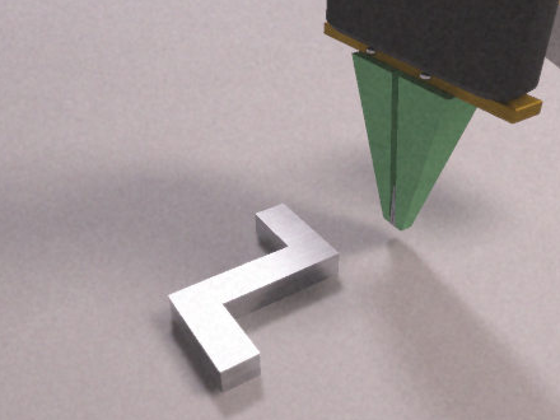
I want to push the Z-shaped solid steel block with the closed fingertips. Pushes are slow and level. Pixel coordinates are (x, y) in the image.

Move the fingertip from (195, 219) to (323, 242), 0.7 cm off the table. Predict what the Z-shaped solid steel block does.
It slides, and turns clockwise by about 30° (seen from above).
